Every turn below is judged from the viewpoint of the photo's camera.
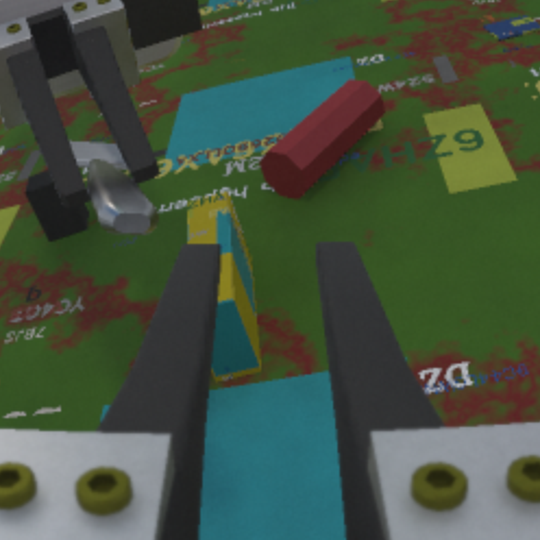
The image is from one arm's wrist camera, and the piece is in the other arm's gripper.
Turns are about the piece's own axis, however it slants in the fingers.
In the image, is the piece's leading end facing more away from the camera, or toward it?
Toward

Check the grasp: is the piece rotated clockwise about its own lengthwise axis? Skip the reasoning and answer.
Yes
